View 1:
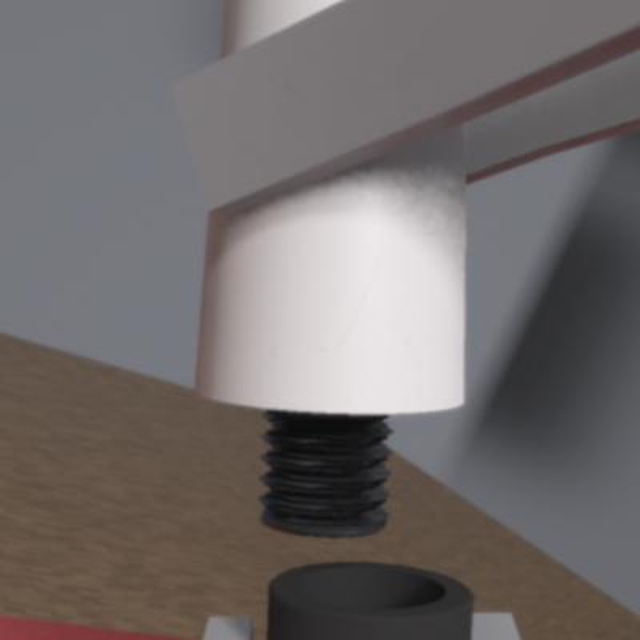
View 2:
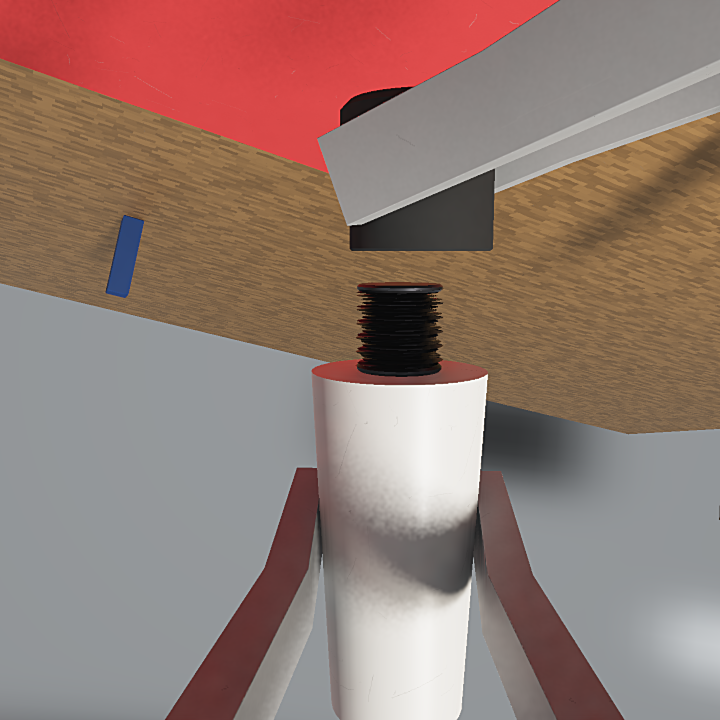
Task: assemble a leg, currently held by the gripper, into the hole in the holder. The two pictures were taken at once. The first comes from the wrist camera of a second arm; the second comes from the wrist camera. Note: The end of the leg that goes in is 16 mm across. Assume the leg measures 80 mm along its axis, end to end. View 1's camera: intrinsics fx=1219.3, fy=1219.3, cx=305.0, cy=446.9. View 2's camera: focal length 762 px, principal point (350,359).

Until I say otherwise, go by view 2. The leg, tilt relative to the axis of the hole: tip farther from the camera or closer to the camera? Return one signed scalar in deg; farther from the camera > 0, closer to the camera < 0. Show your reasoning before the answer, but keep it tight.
Tip at (399,283)
50 mm back along its center line: (397,551)
If it were straight, that would be at (397,551)
The difference has a component of 0.0 px closer to the camera
At about 2.08 px/mm, that's 0.0 / 2.08 = 0.0 mm
Its tail end leans asin(0.0 / 50) = 0° that way
=> 0
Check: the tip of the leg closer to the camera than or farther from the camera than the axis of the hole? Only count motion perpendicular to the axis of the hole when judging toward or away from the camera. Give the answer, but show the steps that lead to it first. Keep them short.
View 2: tip at (399,283), hole at (420,250)
View 1: tip at (323,523), hole at (371,586)
Let g be the gap along the axis, d the offset away from view 2's camera, and s the offset to the right in view 2
s ≈ -3.5 mm
In view 2 it looks 5.8 mm out along the axis: 1.0 g = 5.8
In view 1 it looks -6.1 mm across the axis (right is positive): -0.94 d - 0.35 s = -6.1
Solving: g = 5.8 mm, d = 7.8 mm
=> farther
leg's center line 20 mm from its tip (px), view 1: (330,357)
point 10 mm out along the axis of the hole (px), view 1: (375,502)
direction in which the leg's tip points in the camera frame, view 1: [-0.04, 0.99, 0.16]
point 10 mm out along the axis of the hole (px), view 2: (419,310)
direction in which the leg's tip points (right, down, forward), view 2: [0.00, -0.99, -0.14]
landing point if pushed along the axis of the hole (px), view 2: (400,250)
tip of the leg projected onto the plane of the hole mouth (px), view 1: (321,570)
